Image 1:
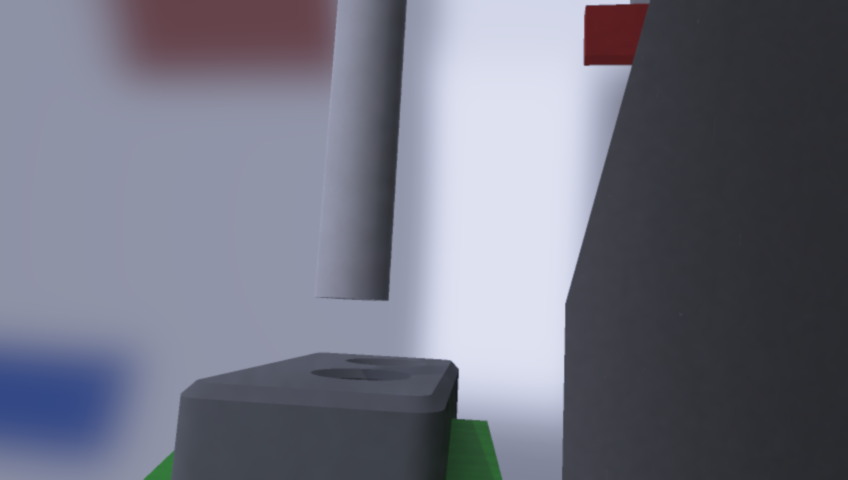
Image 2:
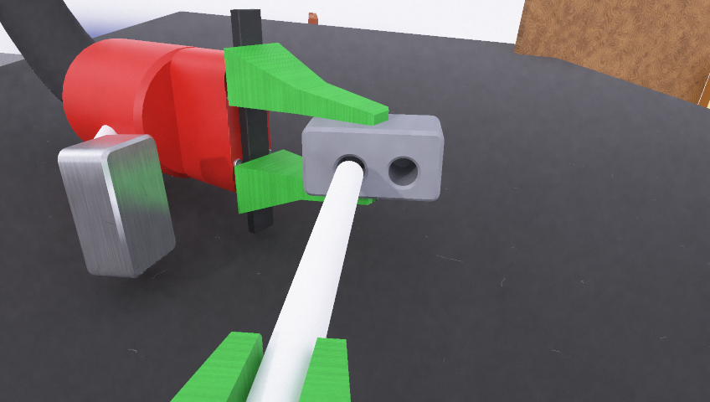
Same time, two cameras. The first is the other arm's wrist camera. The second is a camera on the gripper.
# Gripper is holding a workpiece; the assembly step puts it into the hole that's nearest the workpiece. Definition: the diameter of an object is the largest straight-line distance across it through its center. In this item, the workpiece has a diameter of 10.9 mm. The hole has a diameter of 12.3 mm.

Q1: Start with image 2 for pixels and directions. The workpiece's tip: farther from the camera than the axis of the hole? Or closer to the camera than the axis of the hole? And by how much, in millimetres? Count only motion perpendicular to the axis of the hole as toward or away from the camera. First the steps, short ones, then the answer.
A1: Image 2: leading end at (349, 174), hole at (350, 171)
Image 1: leading end at (351, 299), hole at (363, 373)
Let g be the gap along the axis, d the offset away from image 2's camera, and s the offset to the right in image 2
s ≈ 0.0 mm
In image 2 it looks 1.3 mm out along the axis: 0.36 g + 0.93 d = 1.3
In image 1 it looks 10.7 mm out along the axis: 0.99 g - 0.05 d + 0.09 s = 10.7
Solving: g = 10.7 mm, d = -2.7 mm
Answer: closer, 2.7 mm
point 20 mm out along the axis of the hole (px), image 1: (372, 236)
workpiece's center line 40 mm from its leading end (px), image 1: (369, 44)
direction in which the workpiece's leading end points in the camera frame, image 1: [-0.05, 0.99, -0.15]
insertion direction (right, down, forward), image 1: [-0.05, 0.99, -0.15]
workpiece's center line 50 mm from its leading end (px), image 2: (331, 231)
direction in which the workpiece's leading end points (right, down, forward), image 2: [0.08, -0.38, 0.92]
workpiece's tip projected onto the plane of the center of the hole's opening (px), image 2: (352, 165)
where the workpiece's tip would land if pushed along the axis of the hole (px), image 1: (346, 372)
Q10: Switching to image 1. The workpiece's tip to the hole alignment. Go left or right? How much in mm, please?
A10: right, 2.4 mm
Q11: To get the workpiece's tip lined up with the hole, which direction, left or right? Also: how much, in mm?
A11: right, 2.4 mm
